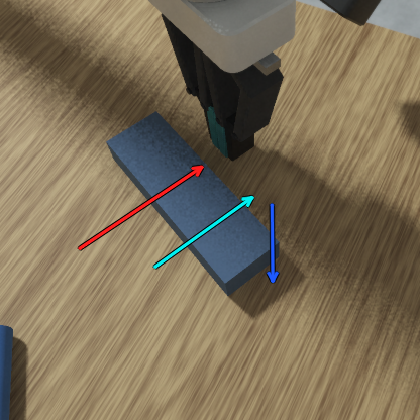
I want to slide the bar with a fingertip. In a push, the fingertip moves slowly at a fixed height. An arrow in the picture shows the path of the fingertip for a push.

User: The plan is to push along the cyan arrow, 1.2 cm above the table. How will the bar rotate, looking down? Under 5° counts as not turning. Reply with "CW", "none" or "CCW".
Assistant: CCW
